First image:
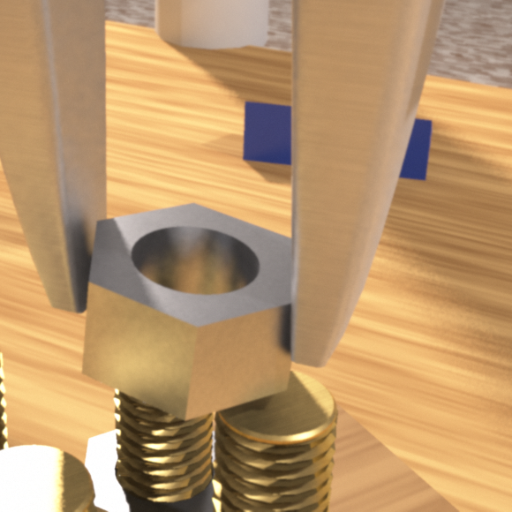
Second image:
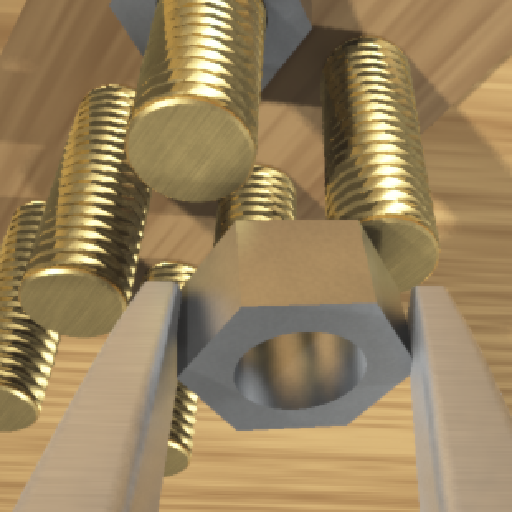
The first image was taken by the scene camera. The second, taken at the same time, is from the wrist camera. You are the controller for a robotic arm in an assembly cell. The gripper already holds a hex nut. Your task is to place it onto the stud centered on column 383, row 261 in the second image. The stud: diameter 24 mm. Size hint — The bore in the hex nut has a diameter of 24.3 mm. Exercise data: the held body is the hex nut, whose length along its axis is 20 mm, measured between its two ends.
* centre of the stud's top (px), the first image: x=276, y=400
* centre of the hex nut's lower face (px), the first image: x=184, y=348
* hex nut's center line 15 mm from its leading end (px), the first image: x=192, y=283
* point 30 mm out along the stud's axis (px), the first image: x=284, y=263
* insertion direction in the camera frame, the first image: [-0.01, 0.92, 0.40]
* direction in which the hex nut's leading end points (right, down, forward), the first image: [-0.11, 0.89, 0.44]
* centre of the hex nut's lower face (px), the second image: x=289, y=289
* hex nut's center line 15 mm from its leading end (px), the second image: x=297, y=349
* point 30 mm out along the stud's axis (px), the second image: x=395, y=382
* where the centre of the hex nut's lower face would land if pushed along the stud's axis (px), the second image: x=290, y=263
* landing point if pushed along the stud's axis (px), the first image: x=183, y=378

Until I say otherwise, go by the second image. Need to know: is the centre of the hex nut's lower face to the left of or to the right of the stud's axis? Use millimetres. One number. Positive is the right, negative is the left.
-19.3

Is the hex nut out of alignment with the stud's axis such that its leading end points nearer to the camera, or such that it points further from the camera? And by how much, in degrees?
1° nearer

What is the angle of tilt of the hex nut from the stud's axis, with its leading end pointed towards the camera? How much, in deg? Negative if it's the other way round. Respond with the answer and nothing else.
1

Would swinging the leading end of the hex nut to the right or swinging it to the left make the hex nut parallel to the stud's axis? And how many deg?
6° right

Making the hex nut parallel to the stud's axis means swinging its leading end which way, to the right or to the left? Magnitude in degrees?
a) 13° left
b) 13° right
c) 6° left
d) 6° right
d

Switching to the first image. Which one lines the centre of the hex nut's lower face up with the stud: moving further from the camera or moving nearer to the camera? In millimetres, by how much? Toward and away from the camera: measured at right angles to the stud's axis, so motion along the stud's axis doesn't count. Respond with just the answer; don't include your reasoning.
6.2 mm nearer

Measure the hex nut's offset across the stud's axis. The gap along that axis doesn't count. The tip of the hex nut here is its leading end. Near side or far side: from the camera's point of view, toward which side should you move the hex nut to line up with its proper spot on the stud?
Near side
